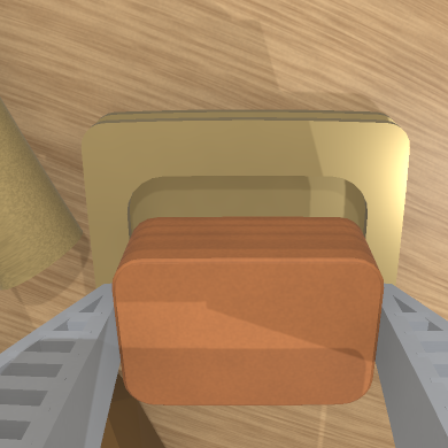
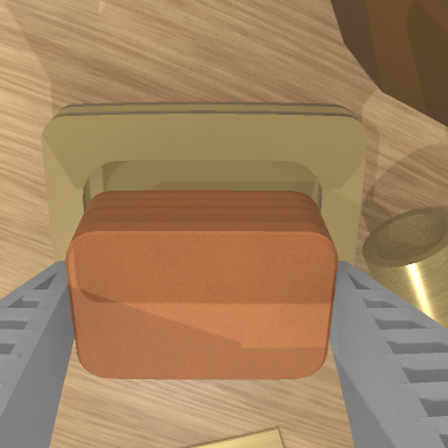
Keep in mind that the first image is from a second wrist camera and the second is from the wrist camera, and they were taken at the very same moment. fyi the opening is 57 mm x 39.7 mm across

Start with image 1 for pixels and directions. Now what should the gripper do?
It's lined up and straight, so slide it straight in.

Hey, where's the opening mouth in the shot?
(247, 254)

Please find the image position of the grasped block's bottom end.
(247, 285)

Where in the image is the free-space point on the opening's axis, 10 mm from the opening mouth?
(247, 272)

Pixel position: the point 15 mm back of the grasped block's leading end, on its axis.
(247, 320)

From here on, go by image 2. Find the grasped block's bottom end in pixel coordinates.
(202, 259)

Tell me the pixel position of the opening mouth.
(202, 238)

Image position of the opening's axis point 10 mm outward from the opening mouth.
(202, 256)

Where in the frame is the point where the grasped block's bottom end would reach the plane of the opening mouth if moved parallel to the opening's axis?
(202, 233)

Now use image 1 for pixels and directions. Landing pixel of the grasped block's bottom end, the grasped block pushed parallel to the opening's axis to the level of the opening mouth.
(247, 259)

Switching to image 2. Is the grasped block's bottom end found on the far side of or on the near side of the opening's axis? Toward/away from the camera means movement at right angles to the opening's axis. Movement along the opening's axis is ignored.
near side
